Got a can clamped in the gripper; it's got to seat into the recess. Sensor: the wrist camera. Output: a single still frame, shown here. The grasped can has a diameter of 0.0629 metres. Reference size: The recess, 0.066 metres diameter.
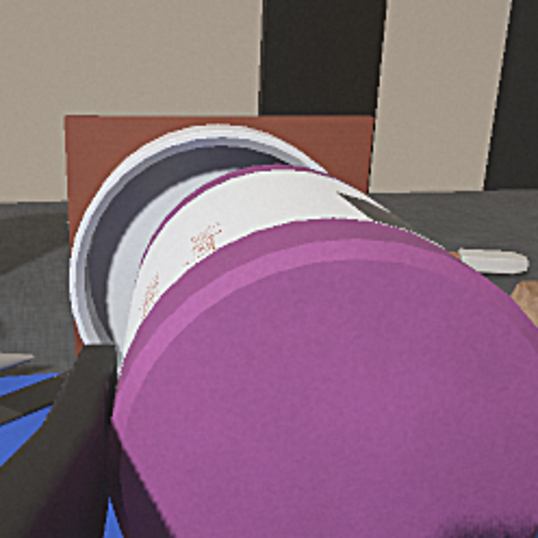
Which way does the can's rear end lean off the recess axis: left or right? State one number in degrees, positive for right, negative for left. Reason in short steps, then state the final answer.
Leading end at (269, 303)
50 mm back along its center line: (300, 381)
If it were straight, that would be at (299, 381)
The difference has a component of 0.5 px right
At about 5.78 px/mm, that's 0.5 / 5.78 = 0.1 mm
Its rear end leans asin(0.1 / 50) = 0° that way
Final answer: 0

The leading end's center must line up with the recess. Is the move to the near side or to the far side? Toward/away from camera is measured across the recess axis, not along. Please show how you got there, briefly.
Leading end at (269, 303), recess at (218, 287)
Gap along the axis ≈ 9.5 mm
Pushed straight in, it lands at (264, 292)
Its miss has a component of 17.9 px to the far side
Scale that way ≈ 3.97 px/mm
Offset = 17.9 / 3.97 = 4.5 mm
Final answer: near side

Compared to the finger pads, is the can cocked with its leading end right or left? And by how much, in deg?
0°

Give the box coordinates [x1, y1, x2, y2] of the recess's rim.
[84, 147, 354, 410]

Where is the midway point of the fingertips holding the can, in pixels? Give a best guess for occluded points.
(308, 397)

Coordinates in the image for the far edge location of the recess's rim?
(254, 405)

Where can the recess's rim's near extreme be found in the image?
(177, 153)

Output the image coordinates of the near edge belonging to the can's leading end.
(234, 179)

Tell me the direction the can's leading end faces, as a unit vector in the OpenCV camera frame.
[0.01, -0.39, 0.92]

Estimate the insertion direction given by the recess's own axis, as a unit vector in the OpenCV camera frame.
[0.01, -0.39, 0.92]

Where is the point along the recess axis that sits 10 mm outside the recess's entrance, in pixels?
(220, 299)

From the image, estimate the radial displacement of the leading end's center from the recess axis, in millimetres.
11.4 mm
